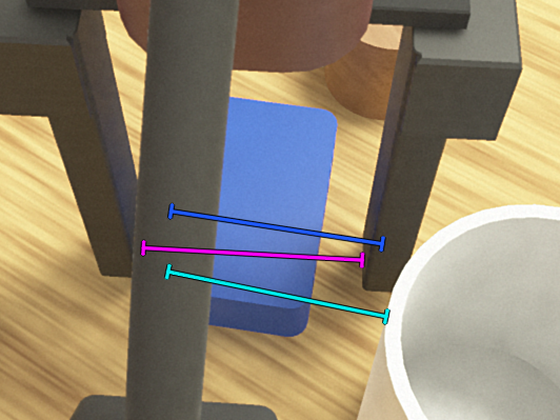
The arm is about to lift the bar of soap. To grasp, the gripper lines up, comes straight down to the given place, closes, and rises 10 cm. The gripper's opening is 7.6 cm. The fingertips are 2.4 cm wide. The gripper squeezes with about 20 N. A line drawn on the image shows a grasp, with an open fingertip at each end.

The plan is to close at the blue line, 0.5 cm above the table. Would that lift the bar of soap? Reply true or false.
true
